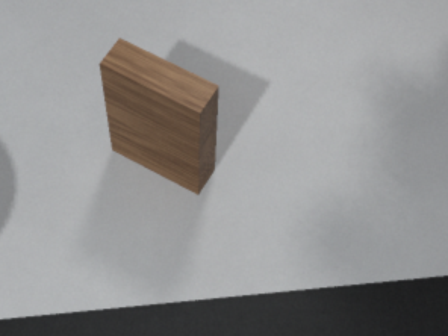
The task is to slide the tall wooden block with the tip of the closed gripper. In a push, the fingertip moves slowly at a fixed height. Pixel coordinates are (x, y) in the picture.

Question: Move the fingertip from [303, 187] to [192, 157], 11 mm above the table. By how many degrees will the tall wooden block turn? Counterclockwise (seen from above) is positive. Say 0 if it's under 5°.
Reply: 0
